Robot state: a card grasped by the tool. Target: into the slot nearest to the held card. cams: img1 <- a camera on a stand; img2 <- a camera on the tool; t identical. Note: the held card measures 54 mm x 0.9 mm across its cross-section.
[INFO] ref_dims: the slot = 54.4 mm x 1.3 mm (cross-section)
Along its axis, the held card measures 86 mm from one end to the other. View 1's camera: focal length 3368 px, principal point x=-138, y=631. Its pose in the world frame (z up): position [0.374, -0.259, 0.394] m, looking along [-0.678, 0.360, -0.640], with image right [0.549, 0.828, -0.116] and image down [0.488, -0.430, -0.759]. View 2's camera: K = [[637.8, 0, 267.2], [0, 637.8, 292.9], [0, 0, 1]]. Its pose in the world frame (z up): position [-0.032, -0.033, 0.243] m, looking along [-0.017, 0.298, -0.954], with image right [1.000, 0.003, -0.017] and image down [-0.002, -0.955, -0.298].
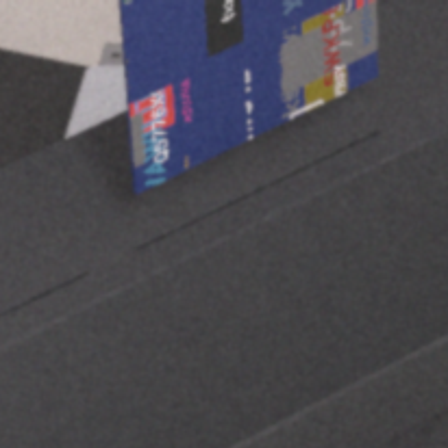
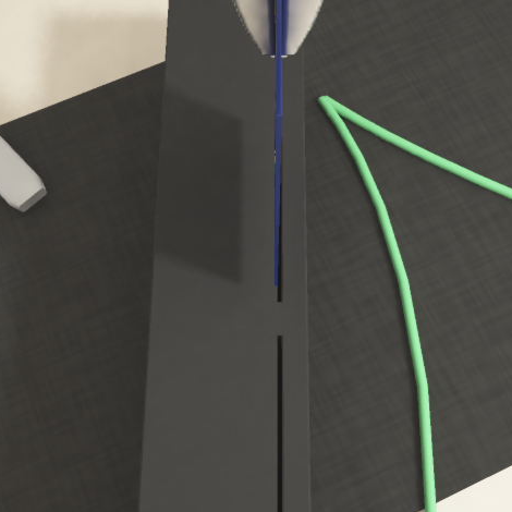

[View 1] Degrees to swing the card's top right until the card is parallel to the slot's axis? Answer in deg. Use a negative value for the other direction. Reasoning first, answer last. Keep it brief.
Tip at x=257, y=134
20 mm back along its center line: x=252, y=36
If it were straight, that would be at x=253, y=35
The difference has a component of 0.2 px left
At about 5.86 px/mm, that's 0.2 / 5.86 = 0.0 mm
Its top leans asin(0.0 / 20) = 0° that way
Answer: 0

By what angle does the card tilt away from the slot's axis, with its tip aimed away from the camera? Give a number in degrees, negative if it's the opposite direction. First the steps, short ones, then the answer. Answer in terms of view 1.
Tip at x=257, y=134
20 mm back along its center line: x=252, y=36
If it were straight, that would be at x=253, y=35
The difference has a component of 0.9 px toward the camera
At about 2.98 px/mm, that's 0.9 / 2.98 = 0.3 mm
Its top leans asin(0.3 / 20) = 1° that way, so its tip points away from the camera
Answer: 1

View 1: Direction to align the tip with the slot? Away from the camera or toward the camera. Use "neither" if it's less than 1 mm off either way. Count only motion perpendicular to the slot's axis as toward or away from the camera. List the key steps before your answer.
View 1: tip at x=257, y=134, slot at x=258, y=188
View 2: tip at x=275, y=197, slot at x=279, y=216
Let g be the gap along the axis, d the offset away from view 1's camera, and s the offset to the right in view 1
s ≈ 0.4 mm
In view 1 it looks 9.5 mm out along the axis: 0.84 g + 0.55 d = 9.5
In view 2 it looks -1.0 mm across the axis (right is positive): -0.8 d + 0.6 s = -1.0
Solving: g = 10.3 mm, d = 1.5 mm
Answer: toward
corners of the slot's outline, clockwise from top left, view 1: x=138, y=244, x=370, y=131, x=374, y=134, x=142, y=247
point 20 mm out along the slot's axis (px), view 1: x=253, y=91
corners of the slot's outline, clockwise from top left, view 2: x=277, y=140, x=281, y=140, x=281, y=298, x=277, y=298
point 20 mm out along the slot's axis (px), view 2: x=279, y=186
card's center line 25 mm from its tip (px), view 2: x=276, y=155
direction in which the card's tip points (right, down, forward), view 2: [0.01, 0.29, 0.96]
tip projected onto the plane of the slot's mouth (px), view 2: x=276, y=212
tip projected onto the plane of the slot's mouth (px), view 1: x=260, y=183
